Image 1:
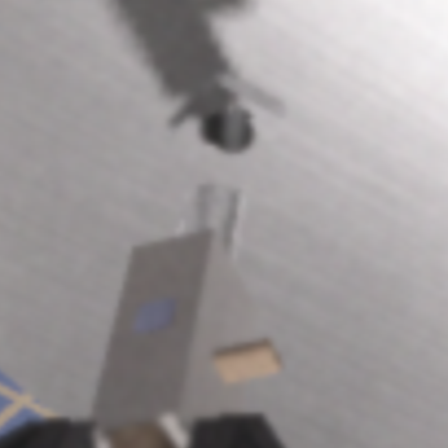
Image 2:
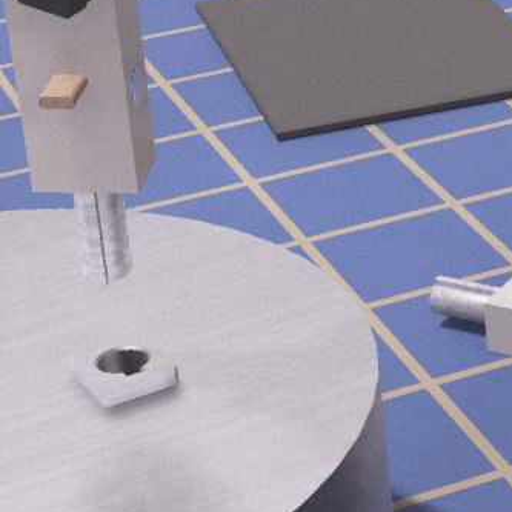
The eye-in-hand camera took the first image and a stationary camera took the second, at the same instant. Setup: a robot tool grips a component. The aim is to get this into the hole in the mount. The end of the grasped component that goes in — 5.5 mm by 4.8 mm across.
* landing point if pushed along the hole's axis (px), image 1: [227, 133]

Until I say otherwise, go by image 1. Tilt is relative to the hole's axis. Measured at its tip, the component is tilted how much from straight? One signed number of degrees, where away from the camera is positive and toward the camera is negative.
+3°

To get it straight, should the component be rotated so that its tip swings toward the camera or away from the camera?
Toward the camera
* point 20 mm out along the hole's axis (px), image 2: [94, 181]
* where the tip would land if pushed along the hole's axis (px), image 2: [122, 359]

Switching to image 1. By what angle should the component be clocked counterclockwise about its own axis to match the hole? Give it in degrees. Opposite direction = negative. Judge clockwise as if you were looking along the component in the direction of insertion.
36

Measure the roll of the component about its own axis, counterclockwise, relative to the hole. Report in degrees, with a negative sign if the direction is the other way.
-36
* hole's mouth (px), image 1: [227, 132]
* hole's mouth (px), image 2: [122, 359]
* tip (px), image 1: [212, 201]
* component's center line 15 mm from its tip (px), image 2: [90, 136]

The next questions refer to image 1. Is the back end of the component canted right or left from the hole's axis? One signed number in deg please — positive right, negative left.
1
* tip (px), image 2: [108, 271]
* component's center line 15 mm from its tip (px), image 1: [190, 312]
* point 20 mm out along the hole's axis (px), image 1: [196, 275]
